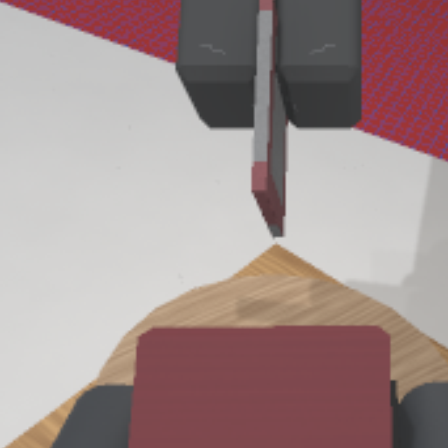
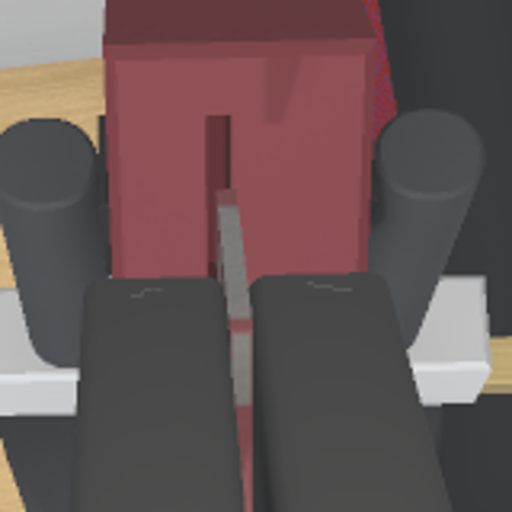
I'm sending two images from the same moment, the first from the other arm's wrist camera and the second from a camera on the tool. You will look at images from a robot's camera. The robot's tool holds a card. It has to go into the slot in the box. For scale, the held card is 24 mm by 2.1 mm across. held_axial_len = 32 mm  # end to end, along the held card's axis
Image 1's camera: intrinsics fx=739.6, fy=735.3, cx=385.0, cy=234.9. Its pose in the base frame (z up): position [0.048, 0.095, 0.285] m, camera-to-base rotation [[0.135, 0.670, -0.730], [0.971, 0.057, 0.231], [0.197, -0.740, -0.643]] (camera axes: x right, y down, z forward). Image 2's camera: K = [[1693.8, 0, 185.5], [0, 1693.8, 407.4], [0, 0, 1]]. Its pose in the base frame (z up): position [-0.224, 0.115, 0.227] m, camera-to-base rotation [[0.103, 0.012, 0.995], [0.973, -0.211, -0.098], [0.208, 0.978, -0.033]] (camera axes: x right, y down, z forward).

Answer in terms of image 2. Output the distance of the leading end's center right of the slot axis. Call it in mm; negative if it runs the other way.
0.0
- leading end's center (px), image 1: (269, 217)
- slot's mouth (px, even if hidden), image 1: (264, 345)
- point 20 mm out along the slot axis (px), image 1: (269, 218)
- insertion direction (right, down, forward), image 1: [0.01, 0.96, -0.28]
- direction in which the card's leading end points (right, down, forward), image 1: [0.01, 0.96, -0.28]
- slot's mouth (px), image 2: (219, 214)
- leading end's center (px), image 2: (226, 291)
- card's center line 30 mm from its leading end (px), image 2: (240, 435)
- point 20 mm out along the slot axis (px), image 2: (226, 290)
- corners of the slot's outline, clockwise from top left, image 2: (206, 116), (230, 116), (231, 307), (208, 307)
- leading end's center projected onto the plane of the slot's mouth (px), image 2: (219, 214)
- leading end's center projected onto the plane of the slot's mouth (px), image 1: (264, 345)
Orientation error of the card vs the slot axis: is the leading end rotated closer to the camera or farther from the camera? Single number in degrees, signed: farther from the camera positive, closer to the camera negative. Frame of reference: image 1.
0
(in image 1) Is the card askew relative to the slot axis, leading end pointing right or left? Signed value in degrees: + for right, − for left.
0
